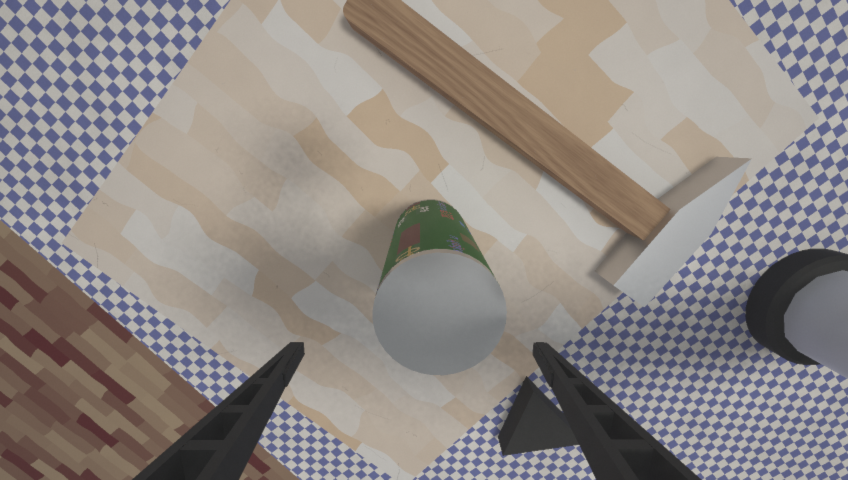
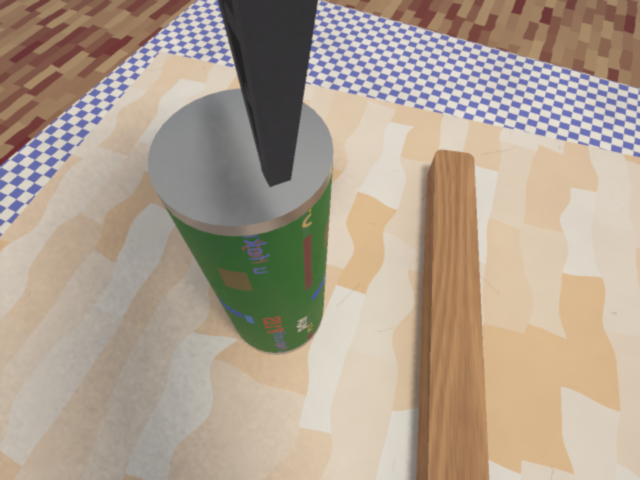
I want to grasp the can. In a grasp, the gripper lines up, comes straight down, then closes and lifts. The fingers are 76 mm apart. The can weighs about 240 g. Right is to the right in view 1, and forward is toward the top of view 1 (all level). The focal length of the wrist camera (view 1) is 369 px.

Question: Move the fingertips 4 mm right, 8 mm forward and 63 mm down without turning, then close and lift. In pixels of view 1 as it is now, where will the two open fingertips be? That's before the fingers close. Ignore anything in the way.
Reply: [350, 264] and [504, 265]

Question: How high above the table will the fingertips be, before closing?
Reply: 94 mm

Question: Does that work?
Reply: Yes.

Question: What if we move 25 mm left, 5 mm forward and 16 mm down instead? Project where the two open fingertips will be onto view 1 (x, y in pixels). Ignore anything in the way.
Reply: [247, 313] and [453, 314]

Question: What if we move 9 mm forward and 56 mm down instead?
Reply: [338, 267] and [499, 268]
